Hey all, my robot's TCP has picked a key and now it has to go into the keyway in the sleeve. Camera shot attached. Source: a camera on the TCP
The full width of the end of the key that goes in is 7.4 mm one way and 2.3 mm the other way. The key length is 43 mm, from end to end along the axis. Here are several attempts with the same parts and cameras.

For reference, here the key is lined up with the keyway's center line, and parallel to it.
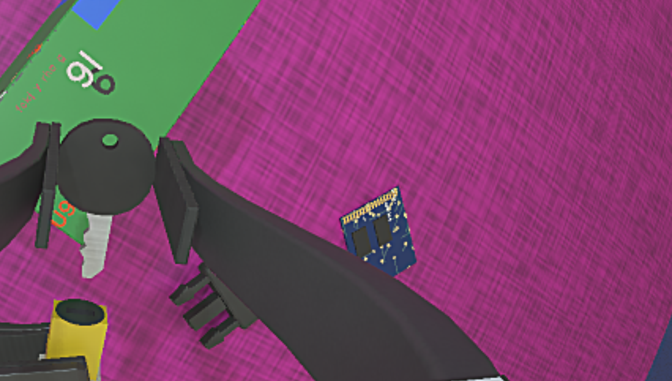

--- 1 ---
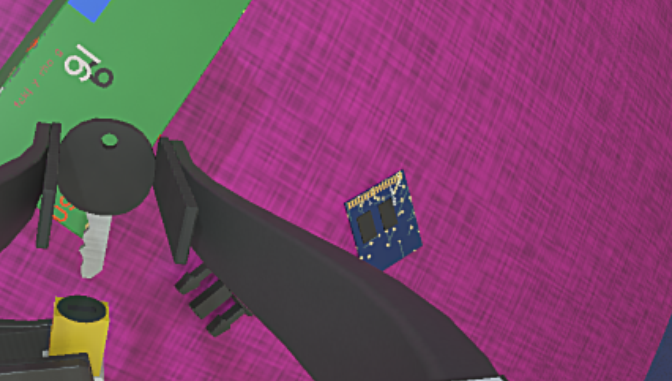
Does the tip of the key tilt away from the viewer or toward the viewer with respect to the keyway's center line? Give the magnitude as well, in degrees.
2° toward

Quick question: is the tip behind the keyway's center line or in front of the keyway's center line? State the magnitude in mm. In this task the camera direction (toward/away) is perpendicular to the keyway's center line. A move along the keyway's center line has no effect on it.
0.1 mm in front

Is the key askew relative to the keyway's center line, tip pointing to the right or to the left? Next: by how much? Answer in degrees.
1° left

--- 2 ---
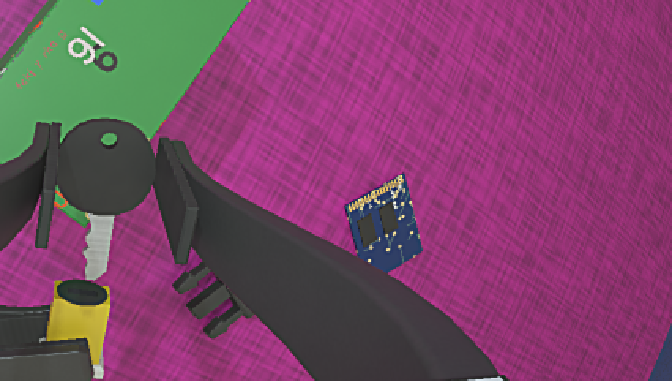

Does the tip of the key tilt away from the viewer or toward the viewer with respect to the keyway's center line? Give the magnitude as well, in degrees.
2° toward

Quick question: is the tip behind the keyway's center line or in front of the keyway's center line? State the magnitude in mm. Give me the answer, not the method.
2.2 mm behind

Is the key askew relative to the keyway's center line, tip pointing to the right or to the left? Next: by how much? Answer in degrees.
2° right

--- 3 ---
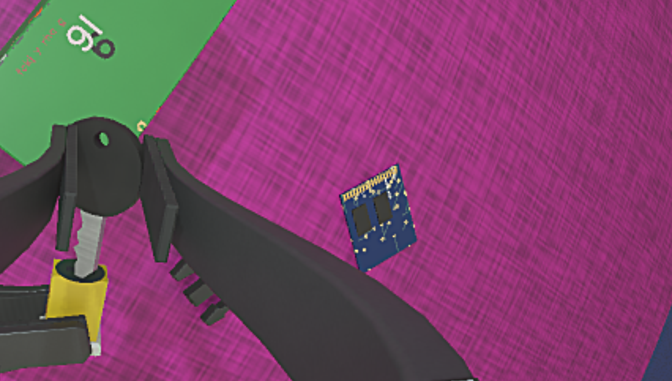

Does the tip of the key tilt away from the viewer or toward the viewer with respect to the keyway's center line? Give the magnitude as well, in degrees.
0°

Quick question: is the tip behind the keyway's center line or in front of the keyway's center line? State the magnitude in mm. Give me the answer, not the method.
3.7 mm in front

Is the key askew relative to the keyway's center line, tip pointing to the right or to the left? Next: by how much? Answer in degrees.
0°

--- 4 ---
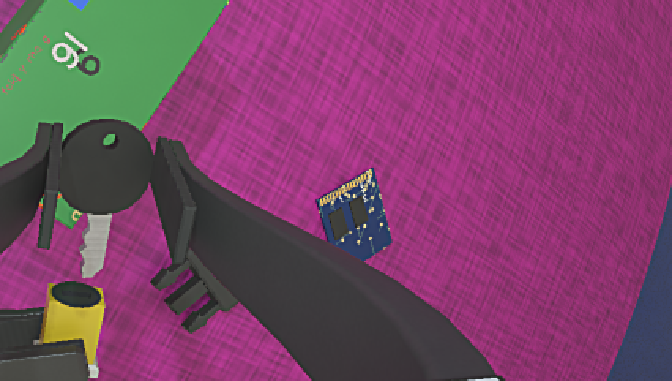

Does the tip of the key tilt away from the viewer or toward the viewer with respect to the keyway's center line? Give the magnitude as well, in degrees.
0°

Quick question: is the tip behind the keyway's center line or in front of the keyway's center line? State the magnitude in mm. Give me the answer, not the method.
0.3 mm behind

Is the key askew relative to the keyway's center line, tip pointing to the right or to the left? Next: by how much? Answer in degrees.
0°

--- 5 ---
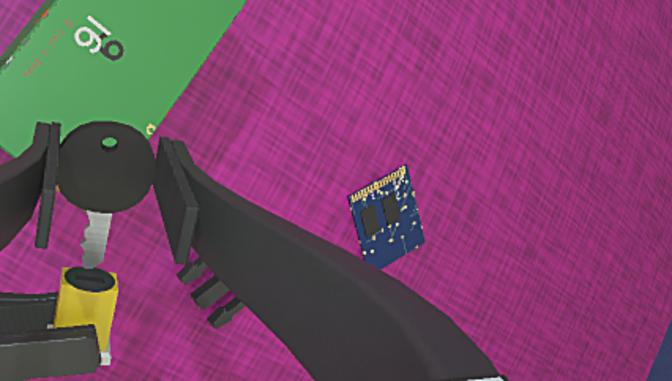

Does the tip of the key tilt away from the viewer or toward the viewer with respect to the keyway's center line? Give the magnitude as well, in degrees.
9° away

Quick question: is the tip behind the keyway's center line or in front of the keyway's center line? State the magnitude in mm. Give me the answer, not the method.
6.1 mm behind
